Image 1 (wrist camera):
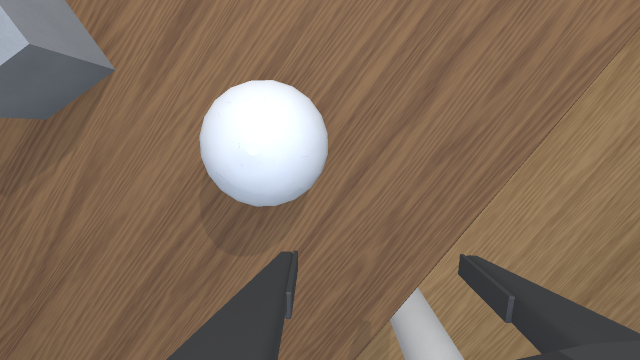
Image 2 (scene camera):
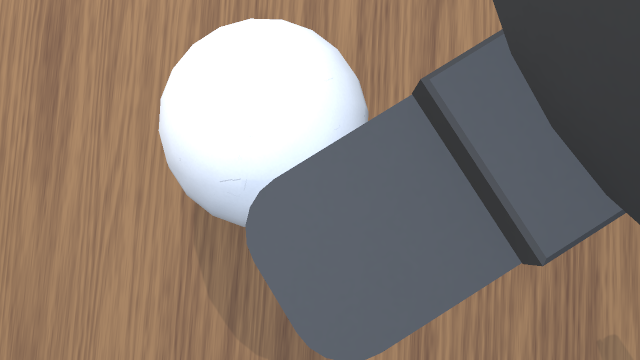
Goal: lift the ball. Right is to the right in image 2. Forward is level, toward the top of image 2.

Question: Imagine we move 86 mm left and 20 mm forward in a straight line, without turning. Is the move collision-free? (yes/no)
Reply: yes
